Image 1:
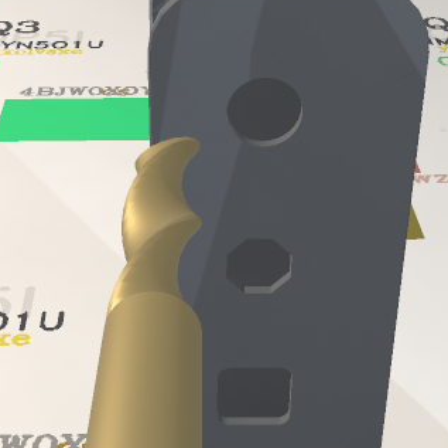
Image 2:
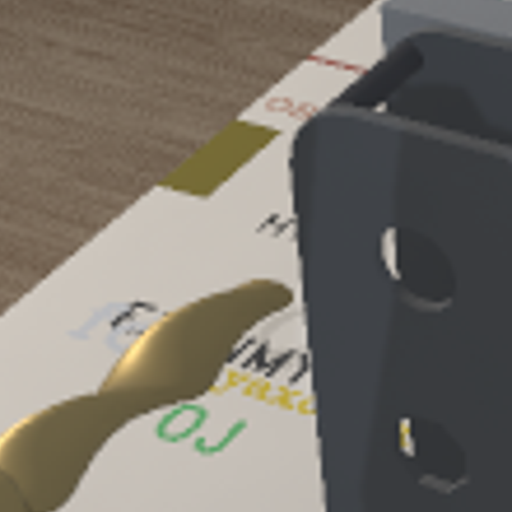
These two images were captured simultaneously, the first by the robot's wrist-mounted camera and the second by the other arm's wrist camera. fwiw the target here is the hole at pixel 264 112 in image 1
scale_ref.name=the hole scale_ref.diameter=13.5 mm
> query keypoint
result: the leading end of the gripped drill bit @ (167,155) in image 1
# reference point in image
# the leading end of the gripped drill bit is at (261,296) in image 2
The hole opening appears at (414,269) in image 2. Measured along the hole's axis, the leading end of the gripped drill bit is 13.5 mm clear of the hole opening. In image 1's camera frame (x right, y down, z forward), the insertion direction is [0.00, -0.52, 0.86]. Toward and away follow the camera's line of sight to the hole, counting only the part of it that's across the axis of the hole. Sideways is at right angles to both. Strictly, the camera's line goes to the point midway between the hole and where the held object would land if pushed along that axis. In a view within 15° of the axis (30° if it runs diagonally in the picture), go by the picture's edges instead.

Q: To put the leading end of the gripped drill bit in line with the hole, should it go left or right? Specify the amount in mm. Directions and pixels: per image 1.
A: right, 17.0 mm

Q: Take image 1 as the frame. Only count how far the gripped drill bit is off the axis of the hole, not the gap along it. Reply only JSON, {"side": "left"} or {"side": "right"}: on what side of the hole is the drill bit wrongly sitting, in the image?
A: {"side": "left"}

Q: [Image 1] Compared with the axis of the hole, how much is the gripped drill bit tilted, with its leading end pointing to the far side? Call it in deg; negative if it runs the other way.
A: 6

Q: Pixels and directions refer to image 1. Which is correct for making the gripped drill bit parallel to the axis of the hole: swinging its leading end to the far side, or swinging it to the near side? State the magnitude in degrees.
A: near side, 6°

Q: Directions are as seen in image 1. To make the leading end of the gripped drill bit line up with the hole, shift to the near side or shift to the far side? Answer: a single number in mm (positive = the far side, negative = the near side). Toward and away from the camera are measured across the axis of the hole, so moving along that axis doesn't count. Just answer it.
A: -0.5

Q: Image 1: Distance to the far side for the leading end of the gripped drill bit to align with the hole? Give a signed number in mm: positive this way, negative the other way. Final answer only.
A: -0.5

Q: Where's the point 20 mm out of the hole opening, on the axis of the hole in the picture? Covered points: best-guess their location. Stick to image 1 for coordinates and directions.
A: (271,166)

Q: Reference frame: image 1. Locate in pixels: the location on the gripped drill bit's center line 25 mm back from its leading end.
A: (162,221)

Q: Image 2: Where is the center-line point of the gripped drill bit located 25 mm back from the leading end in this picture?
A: (149,381)

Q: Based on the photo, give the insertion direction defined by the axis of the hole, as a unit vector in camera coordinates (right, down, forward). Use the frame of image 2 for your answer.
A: [0.49, -0.40, 0.77]

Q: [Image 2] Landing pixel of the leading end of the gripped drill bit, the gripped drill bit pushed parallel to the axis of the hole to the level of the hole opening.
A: (315,246)

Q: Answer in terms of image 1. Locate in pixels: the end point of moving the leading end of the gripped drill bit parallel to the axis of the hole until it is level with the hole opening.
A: (168,119)

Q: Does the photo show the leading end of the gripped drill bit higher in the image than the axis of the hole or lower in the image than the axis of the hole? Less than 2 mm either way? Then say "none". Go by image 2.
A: higher

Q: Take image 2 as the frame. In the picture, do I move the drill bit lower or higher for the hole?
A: Move it lower in the picture.
